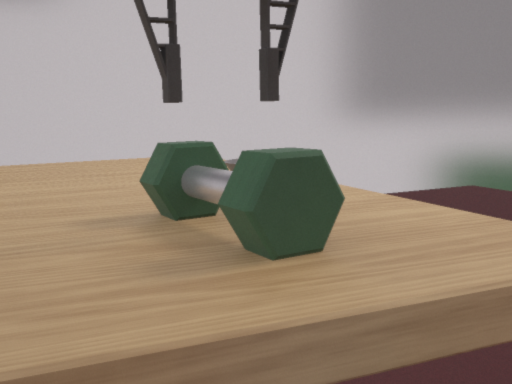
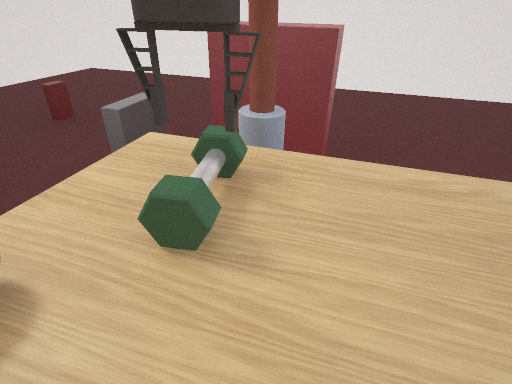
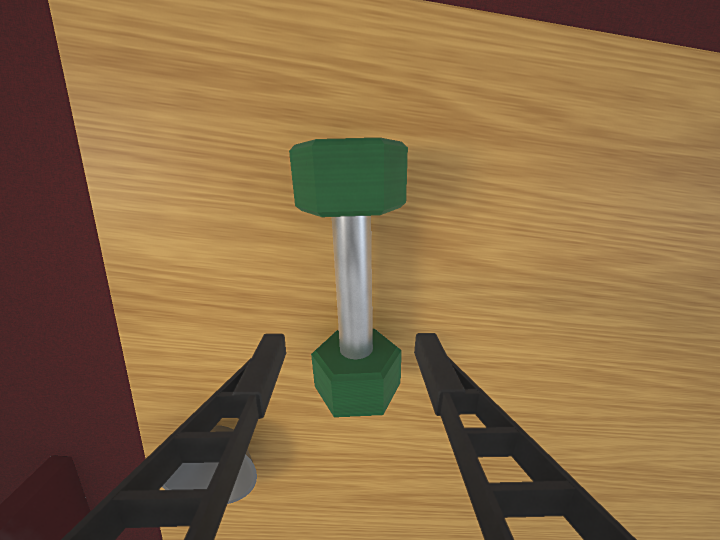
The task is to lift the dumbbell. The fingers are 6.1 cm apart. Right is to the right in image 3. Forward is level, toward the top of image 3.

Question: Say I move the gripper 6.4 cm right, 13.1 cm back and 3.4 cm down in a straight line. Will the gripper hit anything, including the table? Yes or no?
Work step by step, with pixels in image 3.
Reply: Path of the gripper's tip: [350, 343] to [436, 459]
Height above the table: 8.6 cm to 5.2 cm
Nothing is in the way.
Answer: No
